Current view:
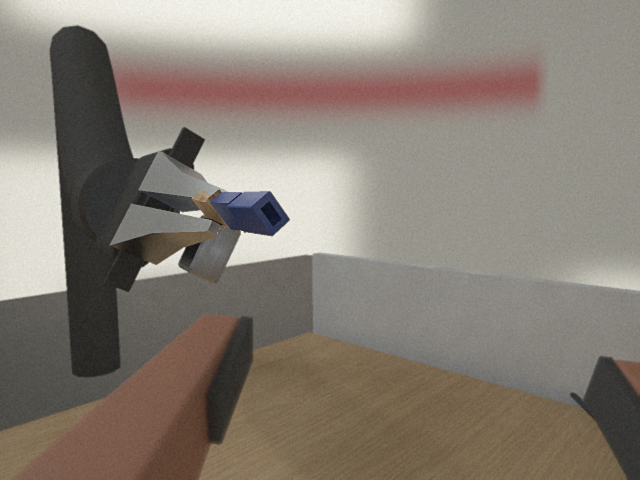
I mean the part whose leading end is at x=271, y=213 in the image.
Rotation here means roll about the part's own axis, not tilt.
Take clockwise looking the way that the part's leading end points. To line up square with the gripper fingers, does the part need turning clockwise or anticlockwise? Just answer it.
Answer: clockwise
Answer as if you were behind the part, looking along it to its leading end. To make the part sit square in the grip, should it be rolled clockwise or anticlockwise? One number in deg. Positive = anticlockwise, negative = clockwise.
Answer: -25
